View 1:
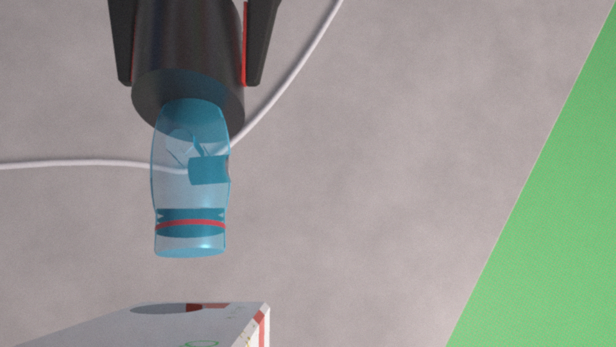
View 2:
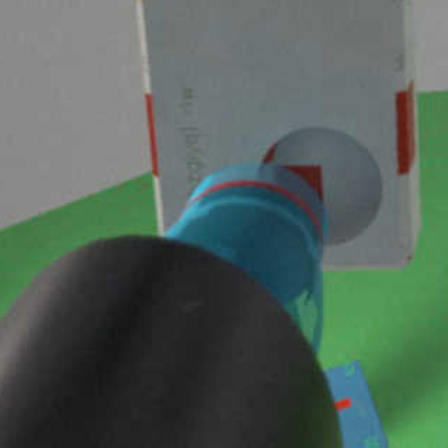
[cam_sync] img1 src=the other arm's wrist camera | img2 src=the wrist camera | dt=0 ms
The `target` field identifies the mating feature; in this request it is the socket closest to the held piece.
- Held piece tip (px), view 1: (190, 253)
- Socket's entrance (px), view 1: (169, 308)
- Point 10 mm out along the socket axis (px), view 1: (170, 274)
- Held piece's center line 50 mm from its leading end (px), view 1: (192, 108)
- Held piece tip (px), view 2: (258, 221)
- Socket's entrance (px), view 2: (319, 187)
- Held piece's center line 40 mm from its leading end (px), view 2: (191, 404)
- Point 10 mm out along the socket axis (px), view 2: (306, 209)
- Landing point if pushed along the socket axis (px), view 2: (285, 185)
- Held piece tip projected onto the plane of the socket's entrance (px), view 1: (187, 308)

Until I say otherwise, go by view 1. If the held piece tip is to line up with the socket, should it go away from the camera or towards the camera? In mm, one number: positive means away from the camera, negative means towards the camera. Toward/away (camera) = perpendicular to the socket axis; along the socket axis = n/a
2

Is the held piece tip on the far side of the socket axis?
No

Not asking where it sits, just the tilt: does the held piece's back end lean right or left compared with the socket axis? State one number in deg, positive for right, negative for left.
-2

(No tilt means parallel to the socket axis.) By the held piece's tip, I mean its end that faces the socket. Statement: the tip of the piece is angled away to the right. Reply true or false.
true

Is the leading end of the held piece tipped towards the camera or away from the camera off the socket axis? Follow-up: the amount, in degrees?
Towards, 10°

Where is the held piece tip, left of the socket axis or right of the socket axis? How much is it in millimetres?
Right, 5 mm
